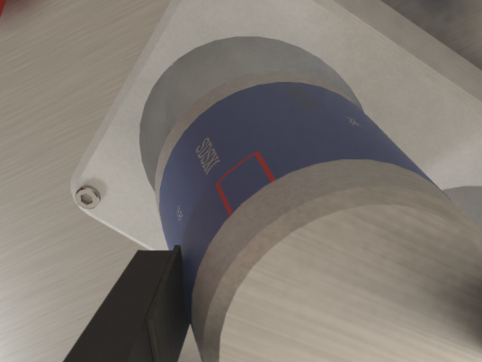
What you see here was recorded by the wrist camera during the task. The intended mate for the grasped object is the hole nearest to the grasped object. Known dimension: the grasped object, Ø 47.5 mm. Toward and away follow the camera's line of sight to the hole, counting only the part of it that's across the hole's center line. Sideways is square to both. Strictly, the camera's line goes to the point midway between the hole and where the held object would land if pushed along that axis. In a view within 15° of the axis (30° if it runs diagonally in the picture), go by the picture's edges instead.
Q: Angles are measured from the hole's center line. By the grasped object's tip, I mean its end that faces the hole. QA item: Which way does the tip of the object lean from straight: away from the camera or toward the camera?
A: The tip leans 9° away from the camera.
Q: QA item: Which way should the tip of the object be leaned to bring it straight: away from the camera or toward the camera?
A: The tip should be leaned 9° toward the camera.
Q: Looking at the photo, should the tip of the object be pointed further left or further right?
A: It should be pointed further right.
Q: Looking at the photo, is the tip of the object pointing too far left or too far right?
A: It's pointing too far left.
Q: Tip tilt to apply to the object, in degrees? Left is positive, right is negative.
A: -18°
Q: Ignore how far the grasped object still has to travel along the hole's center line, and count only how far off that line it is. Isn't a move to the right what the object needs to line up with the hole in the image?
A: No
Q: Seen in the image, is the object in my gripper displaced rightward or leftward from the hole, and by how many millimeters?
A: Rightward, 4.9 mm
